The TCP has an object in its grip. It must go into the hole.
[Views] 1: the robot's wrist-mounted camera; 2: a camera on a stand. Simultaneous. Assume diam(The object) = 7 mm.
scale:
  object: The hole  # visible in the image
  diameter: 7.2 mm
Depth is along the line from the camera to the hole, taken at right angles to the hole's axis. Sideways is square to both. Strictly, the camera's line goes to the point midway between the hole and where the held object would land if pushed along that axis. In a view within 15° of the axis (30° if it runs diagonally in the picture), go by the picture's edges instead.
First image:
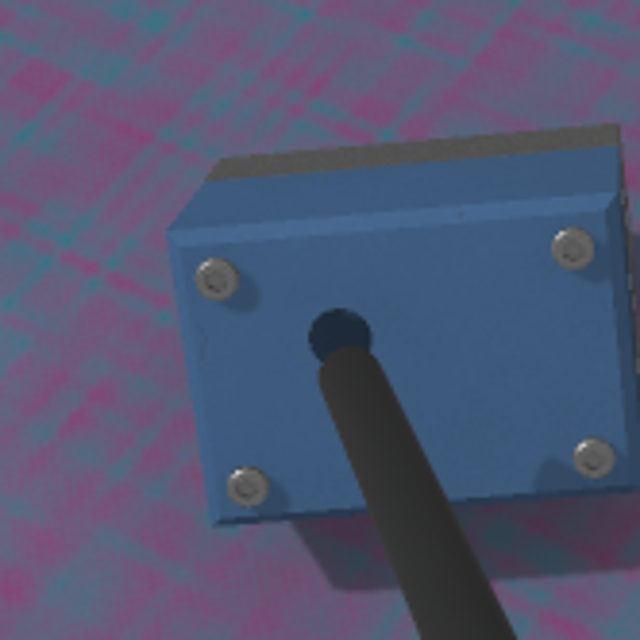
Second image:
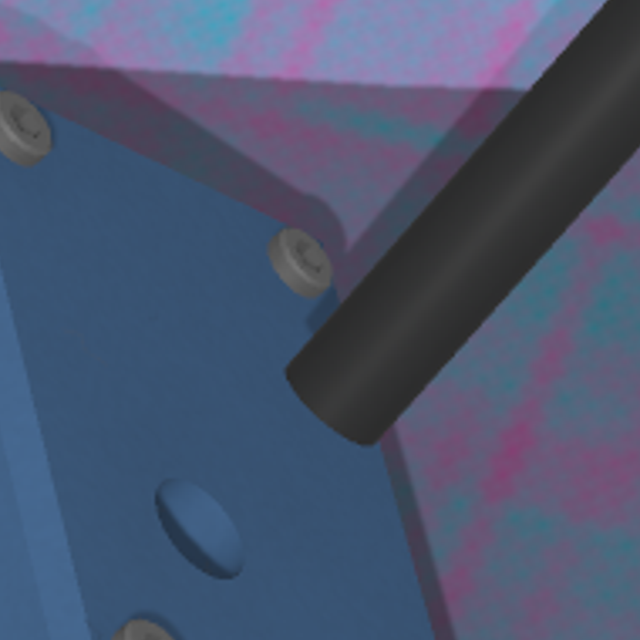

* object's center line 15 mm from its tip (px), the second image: (490, 225)
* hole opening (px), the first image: (340, 339)
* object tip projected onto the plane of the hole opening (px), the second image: (204, 503)

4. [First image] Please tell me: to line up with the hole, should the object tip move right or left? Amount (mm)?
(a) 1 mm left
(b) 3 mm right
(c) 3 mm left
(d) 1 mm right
c

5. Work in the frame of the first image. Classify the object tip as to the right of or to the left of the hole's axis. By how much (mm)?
3 mm right
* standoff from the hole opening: 11 mm
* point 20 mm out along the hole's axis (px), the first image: (317, 395)
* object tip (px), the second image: (330, 405)

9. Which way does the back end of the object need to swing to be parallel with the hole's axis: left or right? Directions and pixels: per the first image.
left

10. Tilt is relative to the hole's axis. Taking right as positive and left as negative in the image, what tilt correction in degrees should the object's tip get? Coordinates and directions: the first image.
13°
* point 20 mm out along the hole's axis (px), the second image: (430, 351)
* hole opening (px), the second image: (200, 528)
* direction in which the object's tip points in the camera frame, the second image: [-0.68, 0.67, 0.31]
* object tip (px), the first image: (350, 377)
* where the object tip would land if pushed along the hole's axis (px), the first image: (362, 346)

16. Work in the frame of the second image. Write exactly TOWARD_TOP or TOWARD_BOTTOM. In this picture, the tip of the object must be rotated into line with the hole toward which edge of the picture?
TOWARD_TOP

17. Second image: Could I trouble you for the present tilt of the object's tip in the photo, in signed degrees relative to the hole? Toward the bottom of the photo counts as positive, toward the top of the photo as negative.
+10°
